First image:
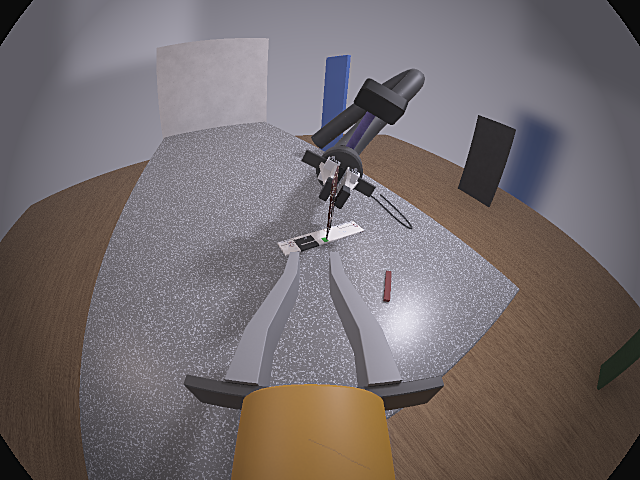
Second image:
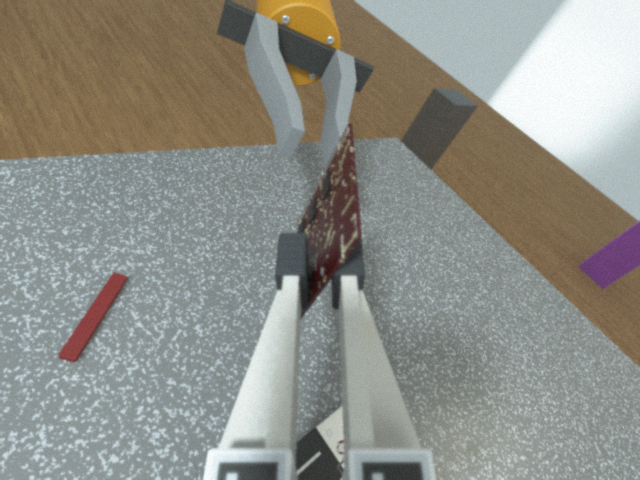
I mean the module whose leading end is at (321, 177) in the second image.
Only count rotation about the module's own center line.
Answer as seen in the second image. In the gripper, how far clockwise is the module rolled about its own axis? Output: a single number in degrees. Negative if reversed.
22
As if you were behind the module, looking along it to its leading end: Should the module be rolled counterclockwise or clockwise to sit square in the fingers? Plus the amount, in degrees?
22° counterclockwise
